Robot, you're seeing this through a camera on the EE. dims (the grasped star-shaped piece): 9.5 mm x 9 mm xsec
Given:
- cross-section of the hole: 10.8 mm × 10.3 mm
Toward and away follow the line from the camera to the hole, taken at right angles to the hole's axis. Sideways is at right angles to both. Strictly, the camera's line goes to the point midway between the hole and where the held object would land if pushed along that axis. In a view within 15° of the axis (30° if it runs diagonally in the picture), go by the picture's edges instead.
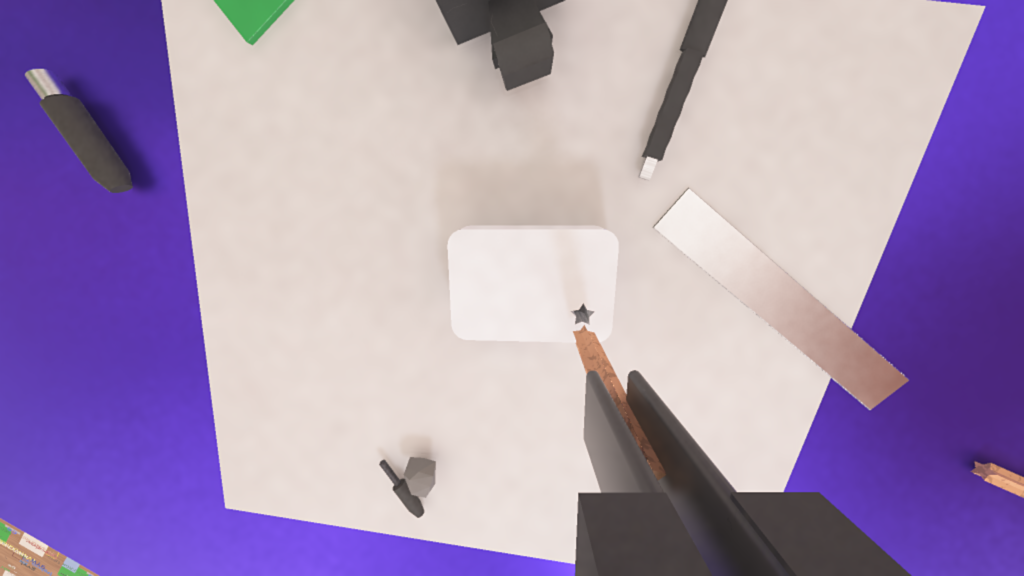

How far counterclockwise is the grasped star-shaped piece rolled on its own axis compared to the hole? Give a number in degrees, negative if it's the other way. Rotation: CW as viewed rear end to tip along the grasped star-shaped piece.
-3
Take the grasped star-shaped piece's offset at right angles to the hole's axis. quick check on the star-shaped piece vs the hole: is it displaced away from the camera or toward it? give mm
away from the camera, 6.2 mm
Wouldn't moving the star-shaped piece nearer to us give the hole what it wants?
Yes
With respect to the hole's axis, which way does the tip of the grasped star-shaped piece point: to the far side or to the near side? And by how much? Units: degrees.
1° to the near side
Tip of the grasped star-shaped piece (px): (583, 335)
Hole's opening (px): (582, 315)
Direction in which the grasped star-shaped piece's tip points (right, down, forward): [0.04, -0.28, 0.96]
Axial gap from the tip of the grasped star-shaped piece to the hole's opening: 6.8 mm
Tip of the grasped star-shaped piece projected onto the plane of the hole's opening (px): (581, 329)
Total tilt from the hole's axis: 2°
